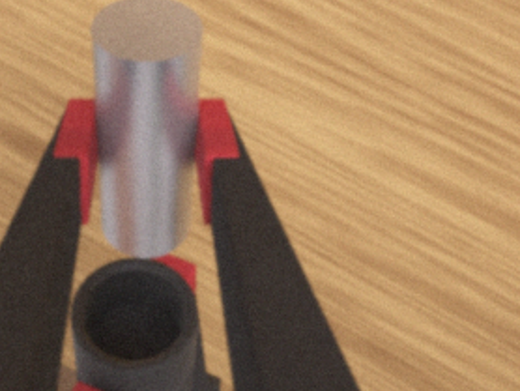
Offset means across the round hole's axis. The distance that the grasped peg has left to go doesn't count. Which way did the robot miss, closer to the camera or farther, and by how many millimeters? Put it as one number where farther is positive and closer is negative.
+2.4 mm
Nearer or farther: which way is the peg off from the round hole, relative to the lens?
Farther
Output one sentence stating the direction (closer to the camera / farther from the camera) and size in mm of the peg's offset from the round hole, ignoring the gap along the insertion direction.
The peg is 2.4 mm farther from the camera.
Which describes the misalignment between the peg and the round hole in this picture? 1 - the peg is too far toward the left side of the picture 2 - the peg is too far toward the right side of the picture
2
